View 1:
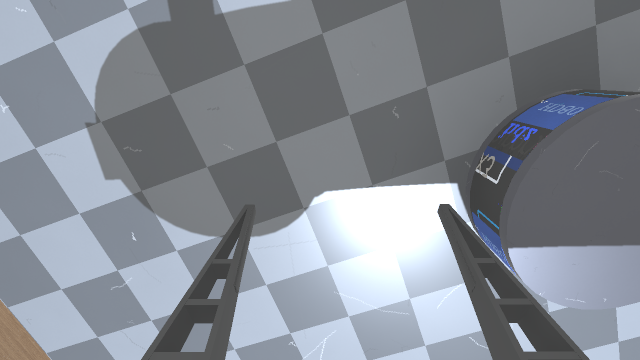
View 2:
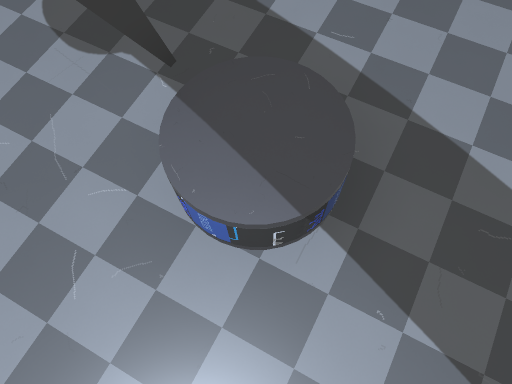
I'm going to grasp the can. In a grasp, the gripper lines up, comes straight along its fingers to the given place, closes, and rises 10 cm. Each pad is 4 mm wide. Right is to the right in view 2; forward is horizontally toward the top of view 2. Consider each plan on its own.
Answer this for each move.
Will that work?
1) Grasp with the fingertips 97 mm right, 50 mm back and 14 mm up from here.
No.
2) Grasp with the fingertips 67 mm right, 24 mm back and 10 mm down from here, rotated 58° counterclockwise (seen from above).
No.
